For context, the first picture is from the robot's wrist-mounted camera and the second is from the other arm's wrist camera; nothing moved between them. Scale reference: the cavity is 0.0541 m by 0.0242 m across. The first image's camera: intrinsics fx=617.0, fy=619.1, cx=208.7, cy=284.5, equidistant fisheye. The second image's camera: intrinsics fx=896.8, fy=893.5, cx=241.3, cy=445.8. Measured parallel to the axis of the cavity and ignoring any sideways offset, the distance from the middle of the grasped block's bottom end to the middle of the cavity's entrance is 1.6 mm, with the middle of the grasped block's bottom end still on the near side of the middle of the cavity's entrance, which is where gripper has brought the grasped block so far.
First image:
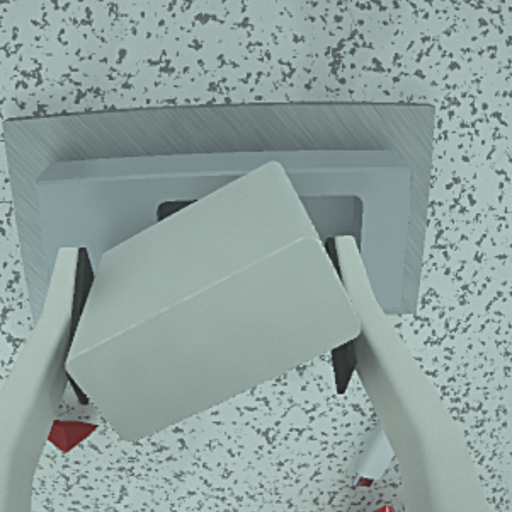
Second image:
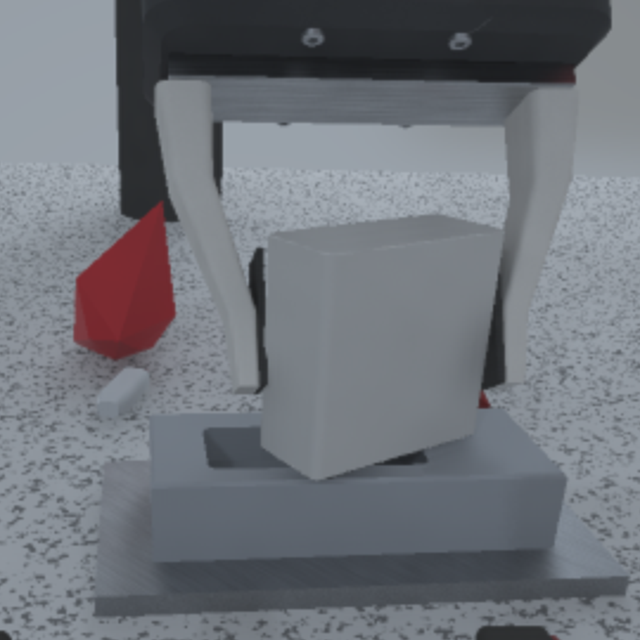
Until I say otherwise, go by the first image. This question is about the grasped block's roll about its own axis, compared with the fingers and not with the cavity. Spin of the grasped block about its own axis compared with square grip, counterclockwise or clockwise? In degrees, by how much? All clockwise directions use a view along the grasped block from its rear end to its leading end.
27° counterclockwise
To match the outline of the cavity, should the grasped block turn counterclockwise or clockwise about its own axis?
clockwise
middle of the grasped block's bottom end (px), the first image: [207, 244]
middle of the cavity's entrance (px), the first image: [261, 241]
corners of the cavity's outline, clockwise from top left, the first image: [155, 201], [363, 194], [358, 278], [162, 287]
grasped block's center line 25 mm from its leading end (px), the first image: [209, 286]
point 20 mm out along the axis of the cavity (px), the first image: [269, 273]
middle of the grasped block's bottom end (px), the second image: [369, 439]
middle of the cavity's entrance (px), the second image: [312, 445]
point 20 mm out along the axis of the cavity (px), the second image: [317, 370]
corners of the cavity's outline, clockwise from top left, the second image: [201, 427], [404, 423], [431, 464], [208, 469]
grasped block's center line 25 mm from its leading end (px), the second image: [378, 344]
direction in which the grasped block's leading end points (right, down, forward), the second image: [-0.03, 0.90, 0.43]
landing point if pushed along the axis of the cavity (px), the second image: [369, 444]
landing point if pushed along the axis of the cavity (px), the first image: [207, 241]
